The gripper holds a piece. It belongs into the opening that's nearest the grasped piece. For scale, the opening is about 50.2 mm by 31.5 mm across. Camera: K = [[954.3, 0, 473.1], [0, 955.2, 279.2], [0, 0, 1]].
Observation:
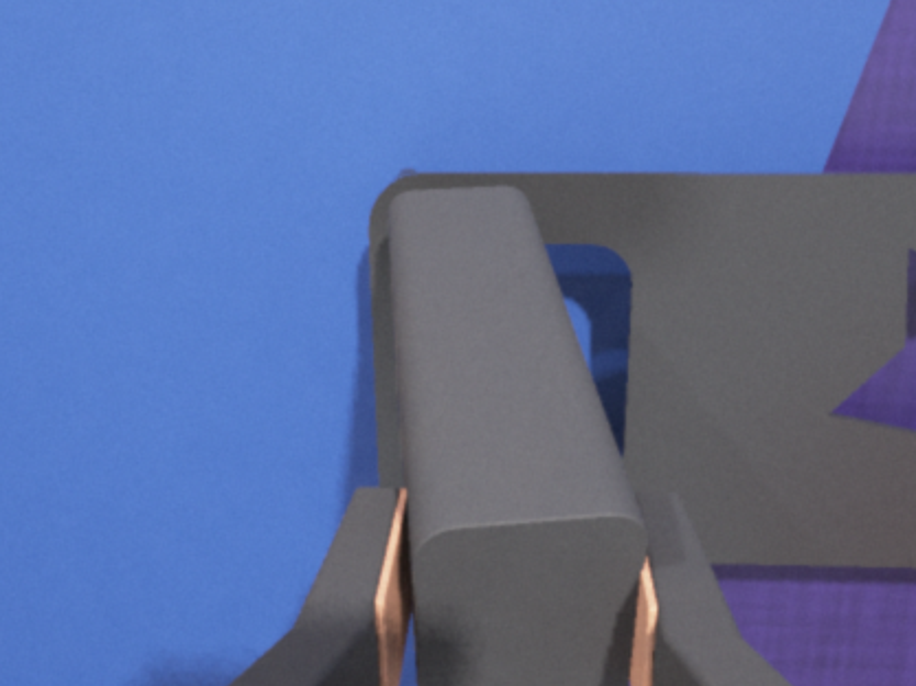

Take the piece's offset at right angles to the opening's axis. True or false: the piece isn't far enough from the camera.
True

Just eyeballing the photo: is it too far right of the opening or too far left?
It's too far left.

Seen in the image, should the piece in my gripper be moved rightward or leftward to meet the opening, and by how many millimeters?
Rightward, 17 mm

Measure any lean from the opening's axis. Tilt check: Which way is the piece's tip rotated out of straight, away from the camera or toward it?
The tip is rotated 13° toward the camera.

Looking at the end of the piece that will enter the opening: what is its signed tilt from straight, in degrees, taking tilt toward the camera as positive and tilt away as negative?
13°

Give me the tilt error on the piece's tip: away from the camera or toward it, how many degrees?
Toward the camera, 13°

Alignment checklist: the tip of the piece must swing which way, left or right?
right

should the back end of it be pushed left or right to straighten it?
left
